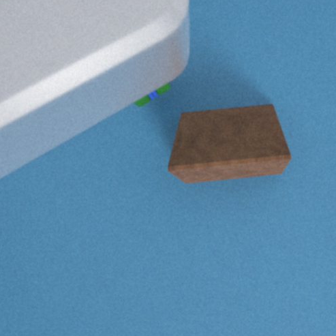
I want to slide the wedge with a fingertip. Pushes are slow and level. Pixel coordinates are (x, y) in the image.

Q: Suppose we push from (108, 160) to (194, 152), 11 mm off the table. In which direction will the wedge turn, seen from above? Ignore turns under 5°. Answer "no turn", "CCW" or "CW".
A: no turn
